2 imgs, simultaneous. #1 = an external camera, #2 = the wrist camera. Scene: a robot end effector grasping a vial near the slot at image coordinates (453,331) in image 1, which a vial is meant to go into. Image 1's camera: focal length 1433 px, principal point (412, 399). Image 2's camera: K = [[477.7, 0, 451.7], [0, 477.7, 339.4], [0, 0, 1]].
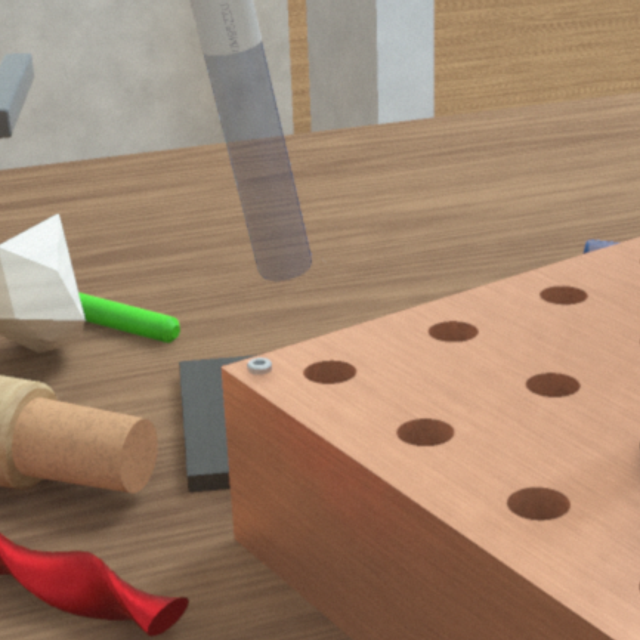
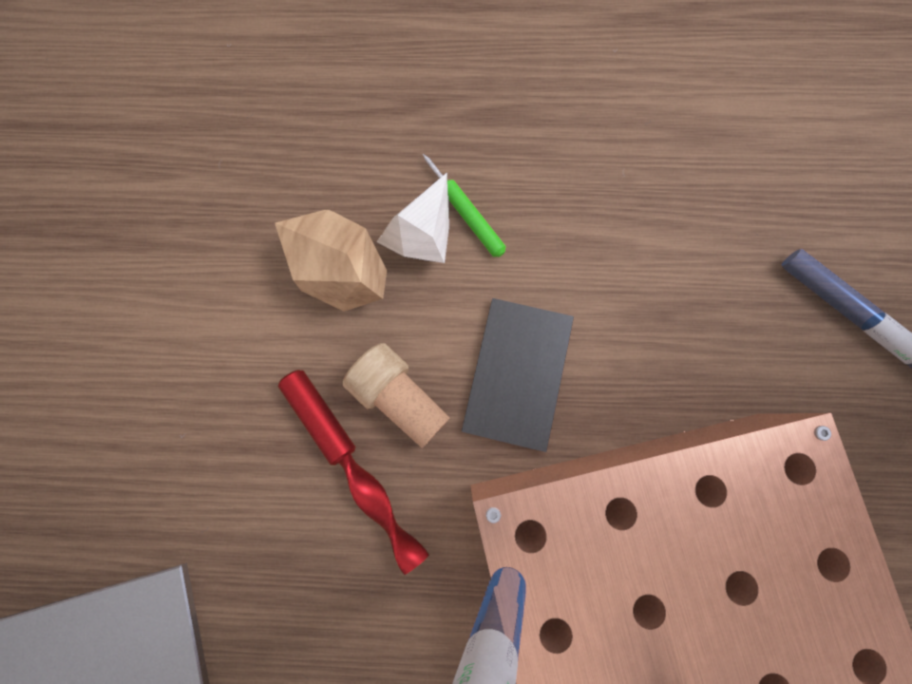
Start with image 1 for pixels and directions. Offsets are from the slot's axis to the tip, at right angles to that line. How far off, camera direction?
27.6 mm too close to the camera.
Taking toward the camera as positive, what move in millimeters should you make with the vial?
-27.6 mm
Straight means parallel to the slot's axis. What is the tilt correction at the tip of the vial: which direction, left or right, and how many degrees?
Left, 10°
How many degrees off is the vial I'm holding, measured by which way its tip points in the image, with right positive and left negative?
10°
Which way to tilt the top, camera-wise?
Away from the camera.
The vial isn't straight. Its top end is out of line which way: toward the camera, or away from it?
toward
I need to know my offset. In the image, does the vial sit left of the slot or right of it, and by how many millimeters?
Left of it, 31.9 mm
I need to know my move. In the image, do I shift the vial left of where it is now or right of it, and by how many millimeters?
Right of it, 31.9 mm
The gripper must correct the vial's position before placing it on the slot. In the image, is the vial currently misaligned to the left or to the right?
To the left
